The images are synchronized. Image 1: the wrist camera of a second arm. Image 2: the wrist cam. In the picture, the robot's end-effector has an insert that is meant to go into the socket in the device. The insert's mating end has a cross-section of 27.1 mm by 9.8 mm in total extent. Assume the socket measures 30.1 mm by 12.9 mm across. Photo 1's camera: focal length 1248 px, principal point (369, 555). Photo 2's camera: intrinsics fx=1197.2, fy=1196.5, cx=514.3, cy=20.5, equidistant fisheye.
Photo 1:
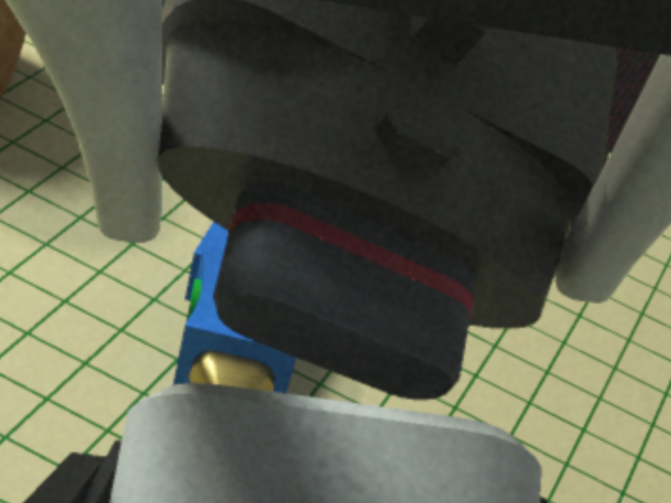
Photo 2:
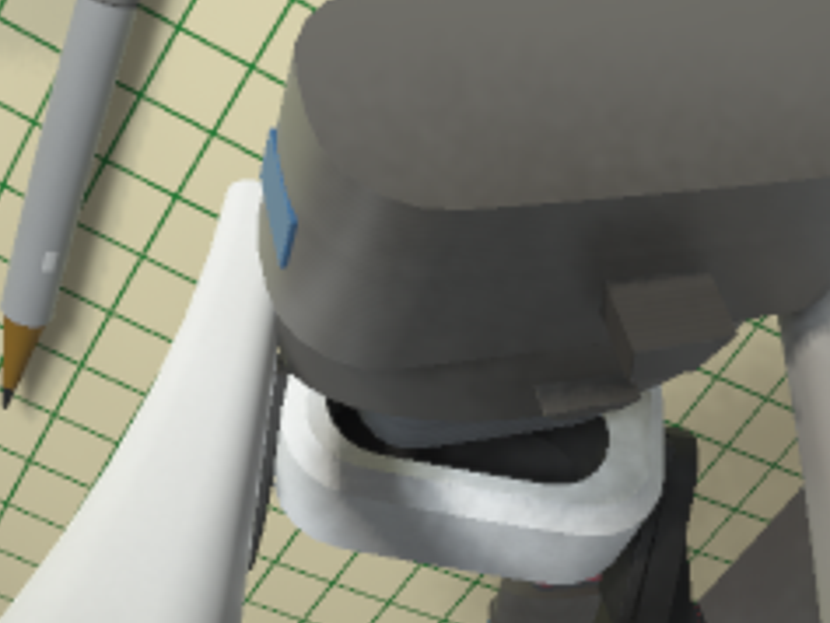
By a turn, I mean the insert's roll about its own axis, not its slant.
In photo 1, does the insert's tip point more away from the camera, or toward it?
toward

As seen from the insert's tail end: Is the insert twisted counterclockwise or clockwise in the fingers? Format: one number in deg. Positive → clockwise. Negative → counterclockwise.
-18

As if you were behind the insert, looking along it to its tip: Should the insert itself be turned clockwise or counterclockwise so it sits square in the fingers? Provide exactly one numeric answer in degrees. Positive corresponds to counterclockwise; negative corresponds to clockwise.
-18

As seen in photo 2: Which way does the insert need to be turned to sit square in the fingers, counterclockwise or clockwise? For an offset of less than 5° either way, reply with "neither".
clockwise
